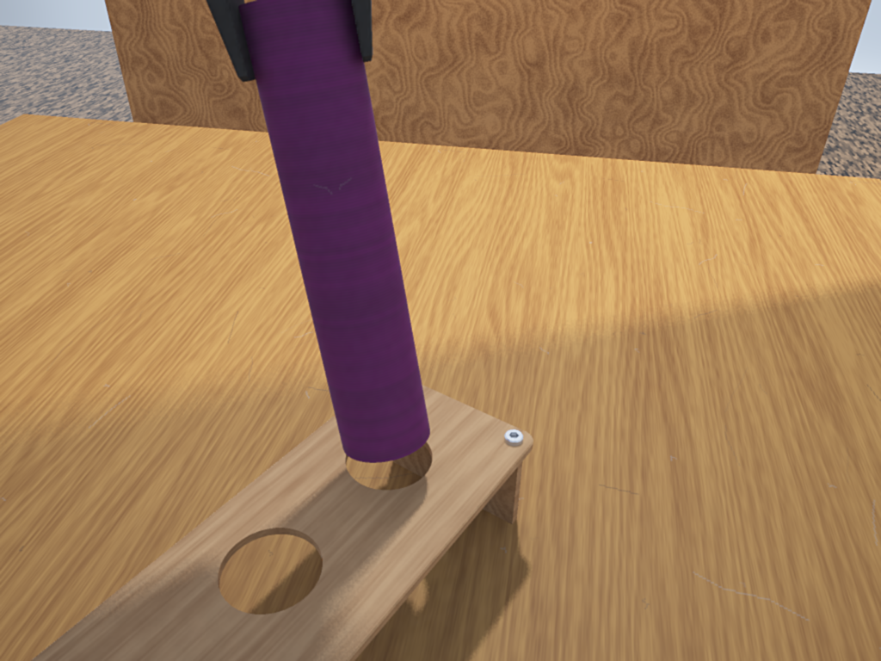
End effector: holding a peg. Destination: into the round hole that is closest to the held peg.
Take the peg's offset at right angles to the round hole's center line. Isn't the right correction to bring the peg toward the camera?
No
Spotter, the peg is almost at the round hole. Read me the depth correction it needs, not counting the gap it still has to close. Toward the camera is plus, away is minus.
-5 mm
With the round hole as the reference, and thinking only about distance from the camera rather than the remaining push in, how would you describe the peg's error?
Closer to the camera than the target
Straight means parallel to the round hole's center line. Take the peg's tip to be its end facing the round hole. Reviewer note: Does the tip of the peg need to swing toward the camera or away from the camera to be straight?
The tip needs to swing 13° away from the camera.
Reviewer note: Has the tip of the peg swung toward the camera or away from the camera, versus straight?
The tip has swung 13° toward the camera.
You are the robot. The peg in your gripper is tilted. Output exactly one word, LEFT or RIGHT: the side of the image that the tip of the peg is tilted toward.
RIGHT
